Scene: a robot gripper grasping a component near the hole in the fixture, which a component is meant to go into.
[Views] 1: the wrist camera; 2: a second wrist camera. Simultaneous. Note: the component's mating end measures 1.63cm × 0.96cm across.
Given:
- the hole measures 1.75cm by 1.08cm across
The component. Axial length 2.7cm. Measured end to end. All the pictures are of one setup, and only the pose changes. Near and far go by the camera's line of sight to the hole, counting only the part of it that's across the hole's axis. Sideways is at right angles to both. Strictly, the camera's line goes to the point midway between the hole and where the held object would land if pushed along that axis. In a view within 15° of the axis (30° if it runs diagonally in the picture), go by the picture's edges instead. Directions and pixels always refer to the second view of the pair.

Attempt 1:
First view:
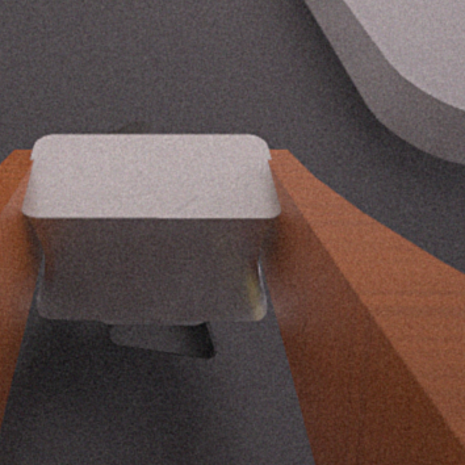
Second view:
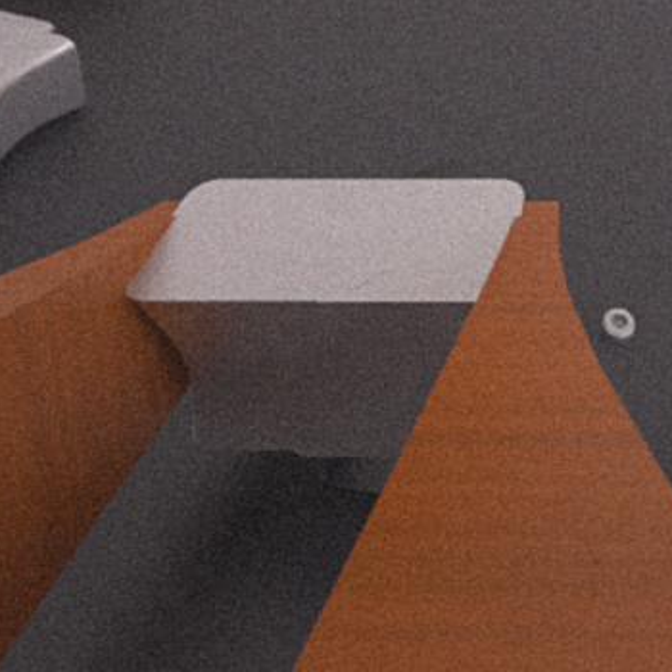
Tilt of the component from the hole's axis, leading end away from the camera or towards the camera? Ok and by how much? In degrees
Towards, 3°
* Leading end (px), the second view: [383, 415]
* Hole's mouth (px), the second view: [413, 444]
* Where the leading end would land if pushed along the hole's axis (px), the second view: [381, 453]

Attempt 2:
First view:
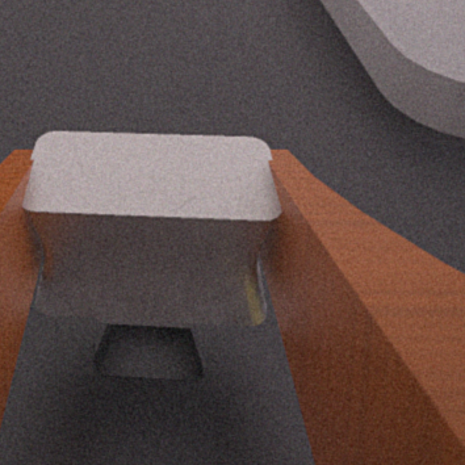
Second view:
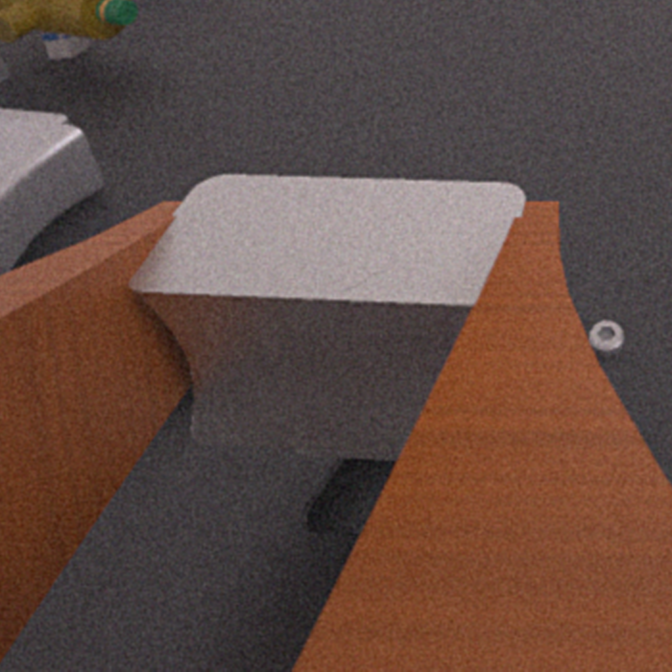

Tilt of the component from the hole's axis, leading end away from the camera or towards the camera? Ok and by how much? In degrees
0°
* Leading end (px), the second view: [381, 417]
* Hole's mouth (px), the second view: [393, 481]
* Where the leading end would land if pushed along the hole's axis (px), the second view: [396, 477]

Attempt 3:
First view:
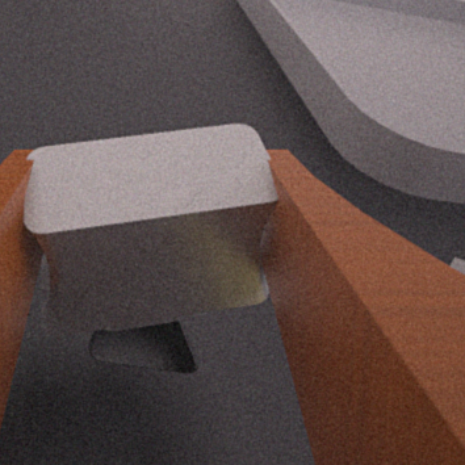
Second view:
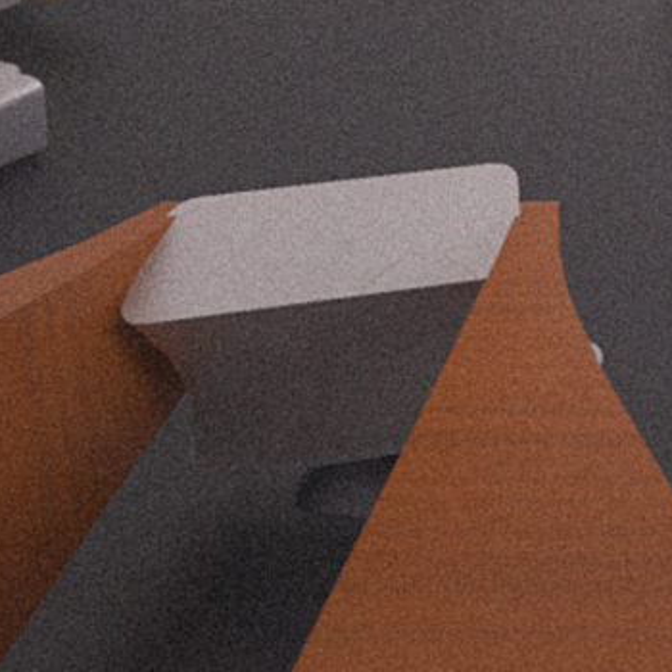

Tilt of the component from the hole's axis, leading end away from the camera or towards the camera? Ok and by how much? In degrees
Away, 5°
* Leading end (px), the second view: [383, 415]
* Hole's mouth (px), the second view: [386, 469]
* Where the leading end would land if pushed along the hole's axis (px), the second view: [373, 480]

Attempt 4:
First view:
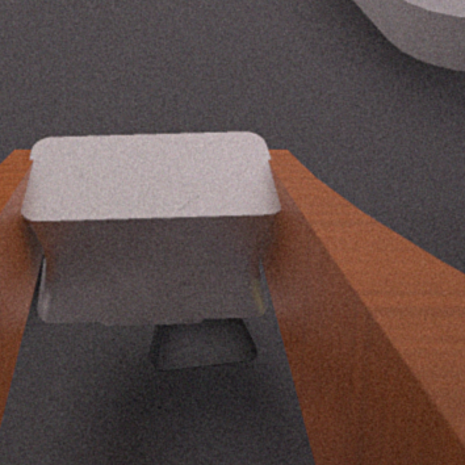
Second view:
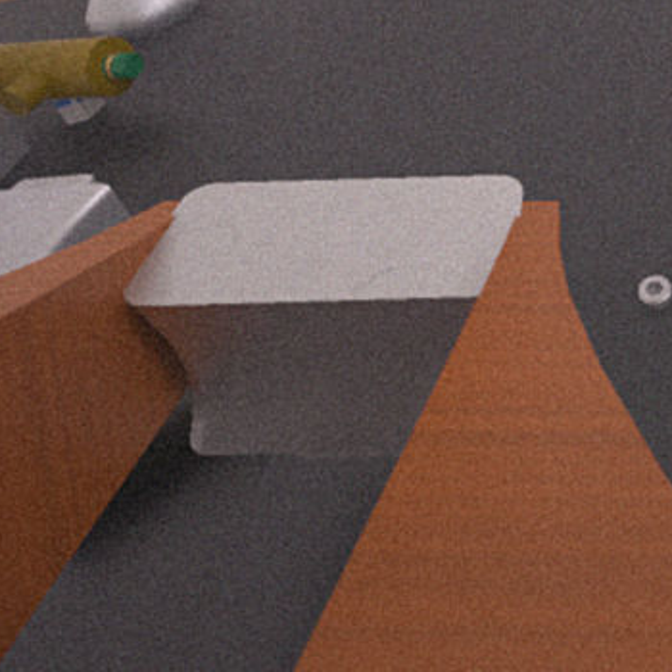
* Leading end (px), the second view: [383, 415]
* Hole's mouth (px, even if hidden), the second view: [471, 464]
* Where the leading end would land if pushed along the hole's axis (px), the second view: [415, 474]

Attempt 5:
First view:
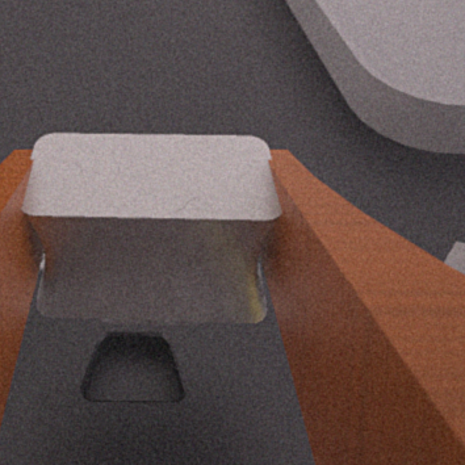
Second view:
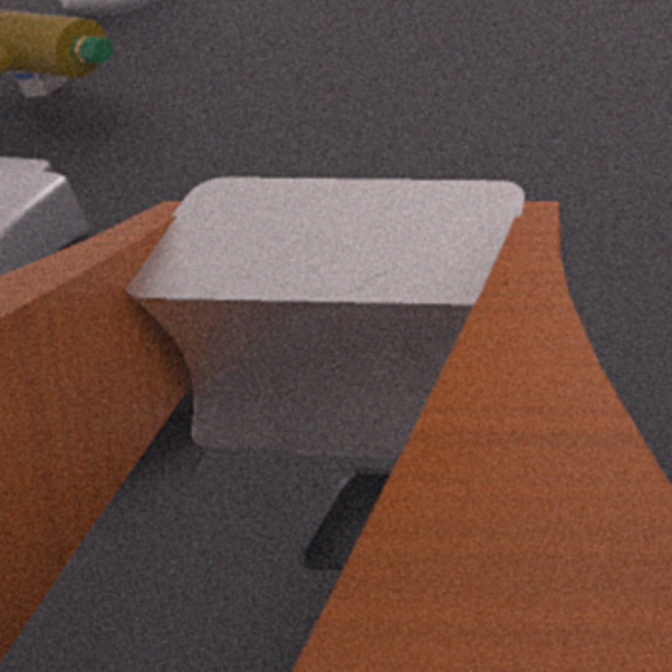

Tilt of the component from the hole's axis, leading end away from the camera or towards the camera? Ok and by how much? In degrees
0°
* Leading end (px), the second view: [383, 415]
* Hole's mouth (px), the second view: [385, 516]
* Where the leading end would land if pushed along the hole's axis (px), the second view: [410, 521]
